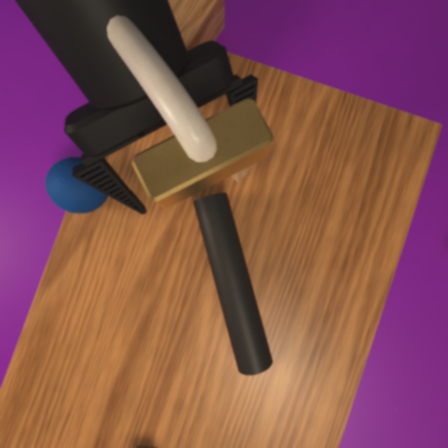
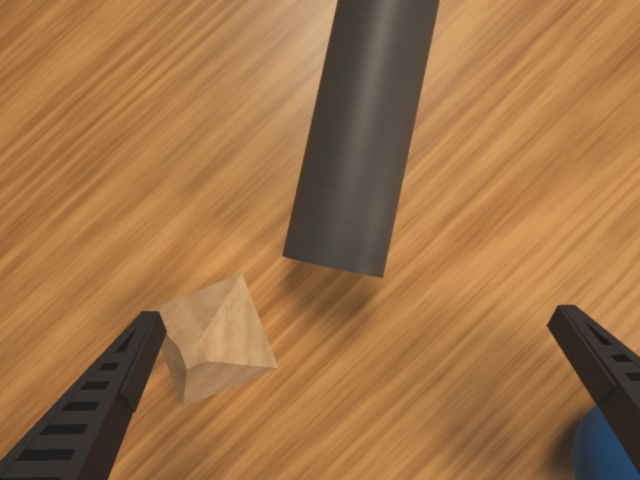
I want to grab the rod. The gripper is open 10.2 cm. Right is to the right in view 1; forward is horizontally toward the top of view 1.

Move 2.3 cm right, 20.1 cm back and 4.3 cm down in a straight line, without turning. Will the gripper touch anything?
Yes
